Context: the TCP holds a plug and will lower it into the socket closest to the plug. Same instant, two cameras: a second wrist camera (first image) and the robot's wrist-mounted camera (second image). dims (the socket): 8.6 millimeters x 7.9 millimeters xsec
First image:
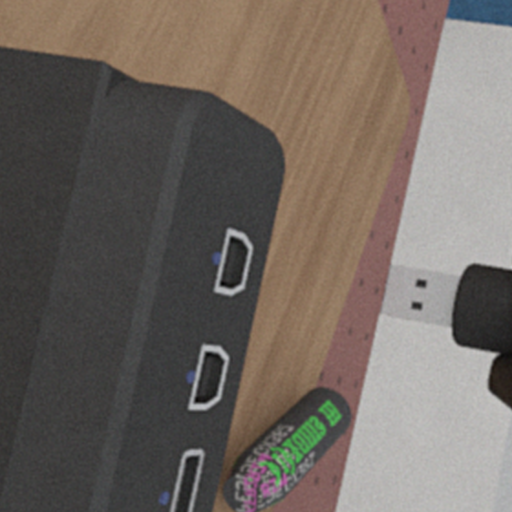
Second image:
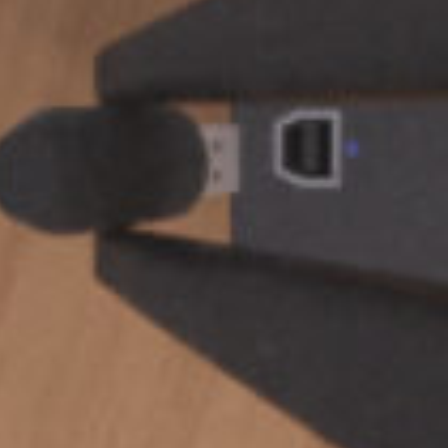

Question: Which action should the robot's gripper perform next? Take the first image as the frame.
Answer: It's lined up and straight, so push it straight in.
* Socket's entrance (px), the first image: [234, 263]
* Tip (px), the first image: [391, 291]
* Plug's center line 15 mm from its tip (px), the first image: [481, 307]
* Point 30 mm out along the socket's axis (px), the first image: [406, 294]
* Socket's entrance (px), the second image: [307, 148]
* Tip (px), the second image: [212, 157]
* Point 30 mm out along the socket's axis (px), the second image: [201, 157]
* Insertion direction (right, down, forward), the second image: [0.53, -0.02, 0.85]
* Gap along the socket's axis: 27 mm
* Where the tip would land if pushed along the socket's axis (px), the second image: [308, 149]
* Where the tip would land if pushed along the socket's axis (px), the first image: [234, 262]
